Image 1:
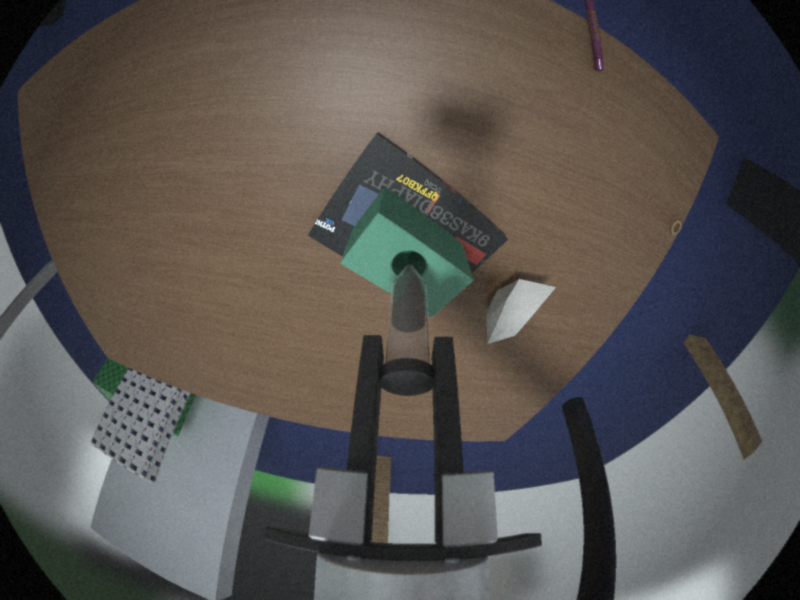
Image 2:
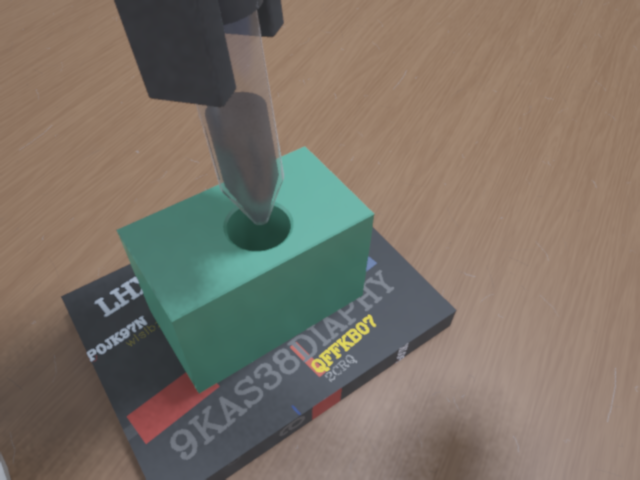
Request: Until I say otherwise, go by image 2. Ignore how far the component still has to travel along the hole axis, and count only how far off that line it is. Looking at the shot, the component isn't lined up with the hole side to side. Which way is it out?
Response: Right

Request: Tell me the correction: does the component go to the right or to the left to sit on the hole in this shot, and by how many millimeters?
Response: To the left, 1.0 millimeters

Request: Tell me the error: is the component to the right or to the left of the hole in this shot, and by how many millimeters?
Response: To the right, 1.0 millimeters

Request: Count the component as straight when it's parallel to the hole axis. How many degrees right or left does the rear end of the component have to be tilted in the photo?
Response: 5° right.

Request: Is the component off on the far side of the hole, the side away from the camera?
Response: No

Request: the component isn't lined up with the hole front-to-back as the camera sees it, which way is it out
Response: forward, toward the camera

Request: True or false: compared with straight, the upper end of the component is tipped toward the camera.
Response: False

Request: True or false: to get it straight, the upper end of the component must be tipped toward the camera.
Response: True
